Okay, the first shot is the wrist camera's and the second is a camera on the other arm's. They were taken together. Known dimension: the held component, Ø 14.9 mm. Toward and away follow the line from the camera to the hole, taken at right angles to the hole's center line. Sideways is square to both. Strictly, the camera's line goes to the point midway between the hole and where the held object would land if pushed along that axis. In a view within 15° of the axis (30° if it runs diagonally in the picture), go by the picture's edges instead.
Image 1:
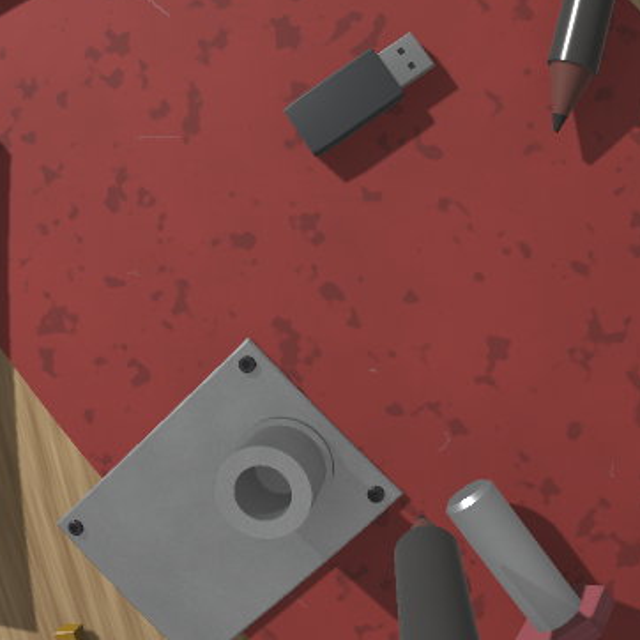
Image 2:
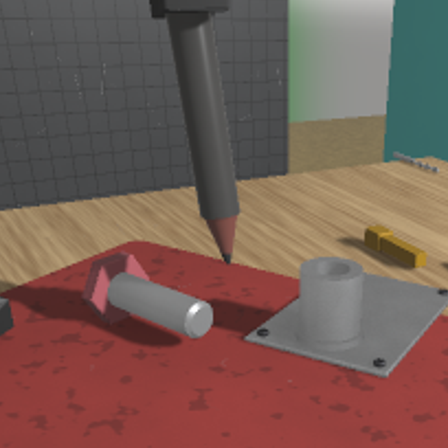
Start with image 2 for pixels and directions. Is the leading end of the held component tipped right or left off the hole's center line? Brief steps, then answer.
Leading end at (228, 264)
50 mm back along its center line: (206, 127)
If it were straight, that would be at (221, 129)
The difference has a component of 16.8 px left
At about 2.88 px/mm, that's 16.8 / 2.88 = 5.8 mm
Its tail end leans asin(5.8 / 50) = 7° that way, so its leading end points right
=> Right

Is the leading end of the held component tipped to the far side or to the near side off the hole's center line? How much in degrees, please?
6 degrees to the near side

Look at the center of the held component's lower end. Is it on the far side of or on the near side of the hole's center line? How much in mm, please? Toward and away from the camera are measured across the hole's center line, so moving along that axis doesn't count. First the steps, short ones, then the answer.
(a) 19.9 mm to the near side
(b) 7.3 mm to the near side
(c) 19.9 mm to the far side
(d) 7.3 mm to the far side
Image 2: leading end at (228, 264), hole at (331, 268)
Image 1: leading end at (421, 517), hole at (262, 493)
Let g be the gap along the axis, d the offset away from image 2's camera, and s the offset to the right in image 2
s ≈ -40.6 mm
In image 2 it looks -0.1 mm out along the axis: 0.93 g + 0.37 d + 0.03 s = -0.1
In image 1 it looks -18.0 mm out along the axis: 0.35 g + 0.88 d + 0.32 s = -18.0
Solving: g = 4.1 mm, d = -7.3 mm
=> b
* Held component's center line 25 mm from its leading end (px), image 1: (428, 565)
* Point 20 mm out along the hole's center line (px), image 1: (245, 516)
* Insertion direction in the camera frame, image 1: [0.04, 0.14, 0.99]
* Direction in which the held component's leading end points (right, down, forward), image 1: [-0.04, 0.00, 1.00]
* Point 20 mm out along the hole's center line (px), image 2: (333, 219)
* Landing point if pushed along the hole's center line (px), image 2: (229, 274)
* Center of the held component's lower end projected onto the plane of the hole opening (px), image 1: (422, 512)

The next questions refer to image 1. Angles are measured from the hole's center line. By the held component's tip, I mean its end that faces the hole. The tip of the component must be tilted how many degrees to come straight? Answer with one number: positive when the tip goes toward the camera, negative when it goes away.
-6°

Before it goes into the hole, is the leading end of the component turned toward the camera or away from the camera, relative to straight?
toward

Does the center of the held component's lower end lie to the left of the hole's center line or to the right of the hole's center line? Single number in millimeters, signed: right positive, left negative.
39.8
